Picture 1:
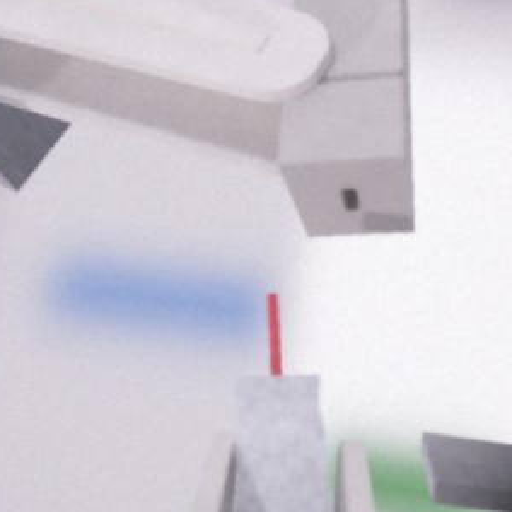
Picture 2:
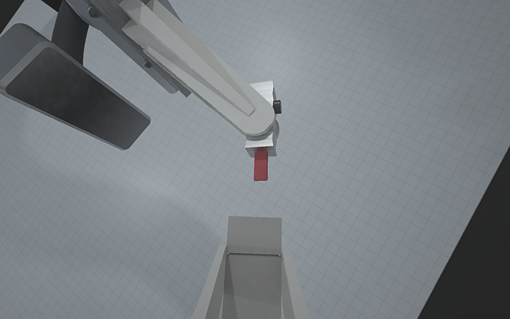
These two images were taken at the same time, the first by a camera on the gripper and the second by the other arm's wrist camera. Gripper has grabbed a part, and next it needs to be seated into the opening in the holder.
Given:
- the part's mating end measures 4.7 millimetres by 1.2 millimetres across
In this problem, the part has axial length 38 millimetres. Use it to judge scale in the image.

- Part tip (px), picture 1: [272, 301]
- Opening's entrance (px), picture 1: [351, 201]
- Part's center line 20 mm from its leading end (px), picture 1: [281, 491]
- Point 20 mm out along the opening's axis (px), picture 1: [347, 367]
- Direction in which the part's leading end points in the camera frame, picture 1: [-0.07, -0.81, 0.58]
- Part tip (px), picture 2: [260, 180]
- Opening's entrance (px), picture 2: [255, 216]
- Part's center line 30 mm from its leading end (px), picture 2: [262, 105]
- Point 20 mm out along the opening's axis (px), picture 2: [257, 162]
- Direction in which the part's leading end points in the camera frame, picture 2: [-0.03, 0.93, -0.38]
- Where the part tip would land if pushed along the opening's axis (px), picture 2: [259, 217]
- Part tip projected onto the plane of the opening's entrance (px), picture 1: [280, 210]

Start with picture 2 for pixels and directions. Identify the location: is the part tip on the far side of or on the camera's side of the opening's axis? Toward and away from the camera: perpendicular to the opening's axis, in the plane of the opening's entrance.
Camera's side

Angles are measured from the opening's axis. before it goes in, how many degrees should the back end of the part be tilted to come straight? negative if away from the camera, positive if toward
+7°

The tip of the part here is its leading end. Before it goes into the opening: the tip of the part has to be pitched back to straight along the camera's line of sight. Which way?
Away from the lens

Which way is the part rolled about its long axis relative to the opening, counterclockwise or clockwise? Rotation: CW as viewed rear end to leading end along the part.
Clockwise

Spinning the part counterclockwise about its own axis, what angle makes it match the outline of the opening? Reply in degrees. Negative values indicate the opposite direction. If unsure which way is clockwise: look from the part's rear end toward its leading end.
13

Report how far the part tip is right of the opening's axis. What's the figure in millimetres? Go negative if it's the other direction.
1.5

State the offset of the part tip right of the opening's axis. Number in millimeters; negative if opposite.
1.5

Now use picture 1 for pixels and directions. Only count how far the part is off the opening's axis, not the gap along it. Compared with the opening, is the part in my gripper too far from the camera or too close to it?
It's too far from the camera.
